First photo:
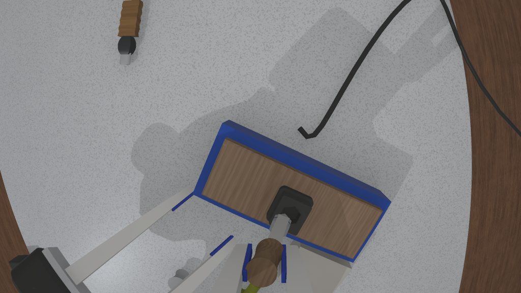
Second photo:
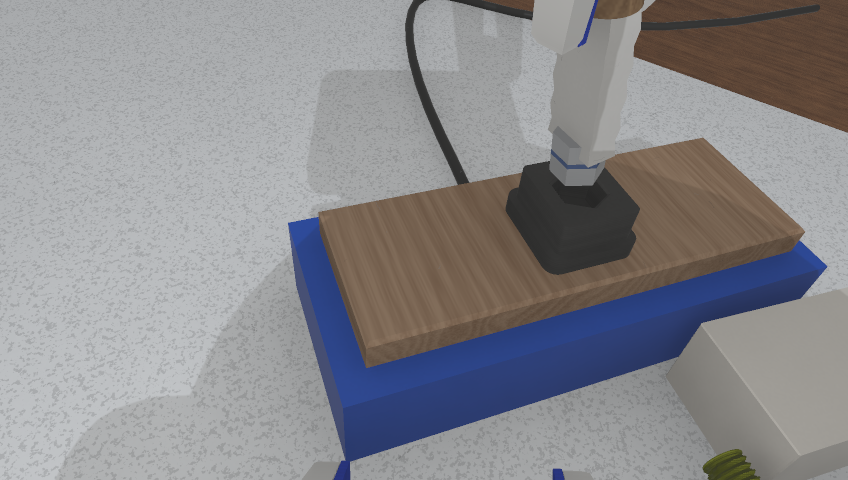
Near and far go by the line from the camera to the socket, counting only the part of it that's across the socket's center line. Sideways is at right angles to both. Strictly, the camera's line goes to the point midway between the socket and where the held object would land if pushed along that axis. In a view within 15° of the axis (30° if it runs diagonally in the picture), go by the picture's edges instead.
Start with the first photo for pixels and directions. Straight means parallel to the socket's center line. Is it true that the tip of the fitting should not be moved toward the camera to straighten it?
No

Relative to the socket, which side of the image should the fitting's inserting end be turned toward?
Left

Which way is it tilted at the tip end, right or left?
right

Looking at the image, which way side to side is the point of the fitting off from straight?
Right

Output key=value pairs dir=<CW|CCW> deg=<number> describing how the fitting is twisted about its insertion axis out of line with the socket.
dir=CCW deg=6

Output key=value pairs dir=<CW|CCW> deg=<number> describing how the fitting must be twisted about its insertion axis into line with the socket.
dir=CW deg=6

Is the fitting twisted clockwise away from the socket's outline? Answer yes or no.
No

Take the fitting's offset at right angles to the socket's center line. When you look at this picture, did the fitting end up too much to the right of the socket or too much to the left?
left
